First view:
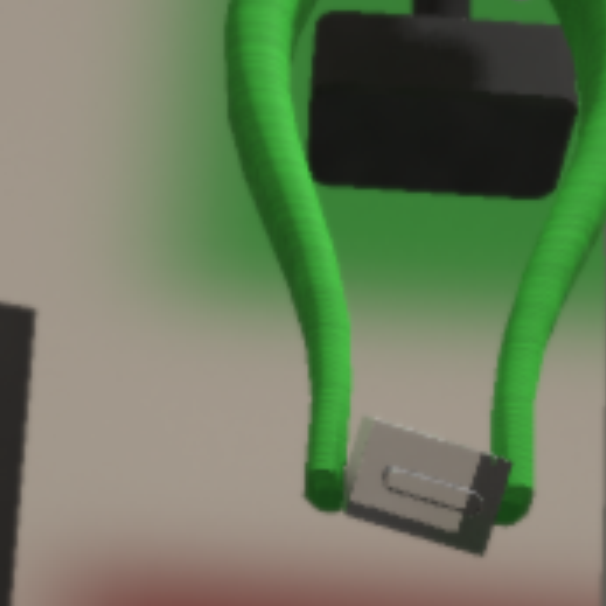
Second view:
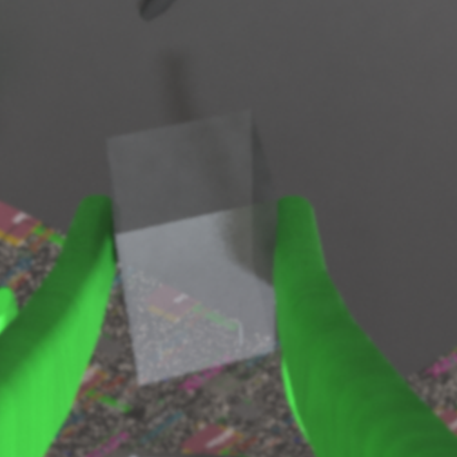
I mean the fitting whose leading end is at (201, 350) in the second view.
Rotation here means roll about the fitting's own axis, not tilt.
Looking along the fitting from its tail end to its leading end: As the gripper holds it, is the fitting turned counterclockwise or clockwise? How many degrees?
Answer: Counterclockwise, 12.6°

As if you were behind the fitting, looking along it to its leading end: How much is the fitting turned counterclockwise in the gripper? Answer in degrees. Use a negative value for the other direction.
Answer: 12.6

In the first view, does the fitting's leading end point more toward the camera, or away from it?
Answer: Toward

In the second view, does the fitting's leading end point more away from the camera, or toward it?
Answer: Away
